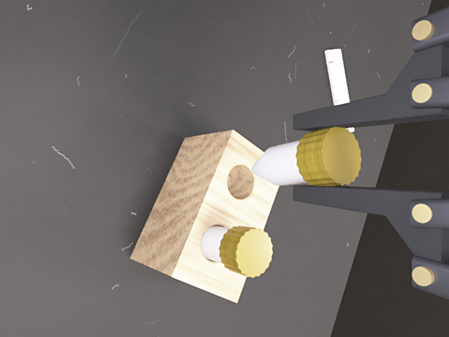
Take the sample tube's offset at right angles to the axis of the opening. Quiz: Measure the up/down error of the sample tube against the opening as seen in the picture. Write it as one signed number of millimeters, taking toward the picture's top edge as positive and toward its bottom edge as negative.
+5 mm
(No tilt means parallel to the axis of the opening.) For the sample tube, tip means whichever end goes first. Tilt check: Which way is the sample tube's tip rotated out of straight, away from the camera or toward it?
The tip is rotated 3° away from the camera.
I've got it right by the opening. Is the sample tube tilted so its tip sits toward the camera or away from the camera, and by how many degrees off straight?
Tip away from the camera, 3°
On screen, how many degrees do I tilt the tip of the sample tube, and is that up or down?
5°, up
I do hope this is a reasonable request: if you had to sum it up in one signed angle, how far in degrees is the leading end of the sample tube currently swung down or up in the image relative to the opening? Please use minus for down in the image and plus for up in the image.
-5°
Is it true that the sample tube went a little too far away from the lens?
No
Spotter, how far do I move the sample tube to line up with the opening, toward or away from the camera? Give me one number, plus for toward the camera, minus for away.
-9 mm
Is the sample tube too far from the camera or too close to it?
Too close to the camera, by 9 mm.
